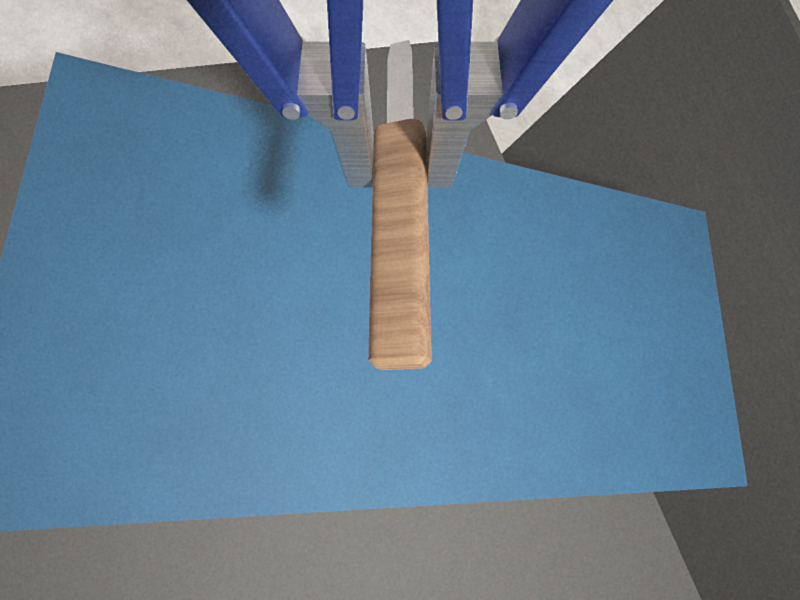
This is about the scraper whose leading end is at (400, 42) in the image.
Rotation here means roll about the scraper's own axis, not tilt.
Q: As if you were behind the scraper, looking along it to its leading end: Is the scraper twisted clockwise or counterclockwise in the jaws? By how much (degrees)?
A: 15.1° counterclockwise
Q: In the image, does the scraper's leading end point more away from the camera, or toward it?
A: away
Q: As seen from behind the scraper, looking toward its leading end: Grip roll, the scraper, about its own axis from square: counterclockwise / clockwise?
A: counterclockwise
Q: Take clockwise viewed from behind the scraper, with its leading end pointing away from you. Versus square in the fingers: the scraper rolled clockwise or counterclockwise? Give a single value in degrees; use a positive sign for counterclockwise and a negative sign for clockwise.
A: 15.1
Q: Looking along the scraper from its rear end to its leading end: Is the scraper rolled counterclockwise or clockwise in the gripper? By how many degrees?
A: 15.1° counterclockwise
